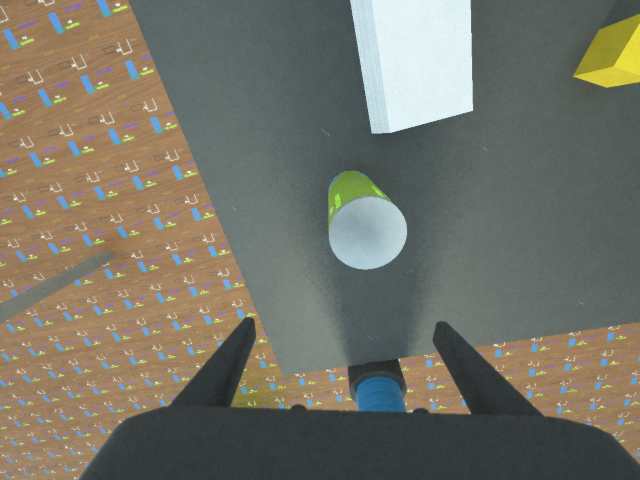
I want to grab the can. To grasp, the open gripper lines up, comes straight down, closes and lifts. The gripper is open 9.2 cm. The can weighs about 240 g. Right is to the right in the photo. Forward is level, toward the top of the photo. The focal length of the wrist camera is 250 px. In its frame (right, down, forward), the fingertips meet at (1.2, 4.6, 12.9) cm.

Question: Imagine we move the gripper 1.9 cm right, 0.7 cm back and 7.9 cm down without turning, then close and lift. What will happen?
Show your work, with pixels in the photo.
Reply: Open fingertips: (304, 267) and (418, 269)
Their height above the table: 11.4 cm
Way in: clear.
Between the pads: nothing. They close 0.3 cm to the side of it.
Answer: The fingers miss it, and close on air.
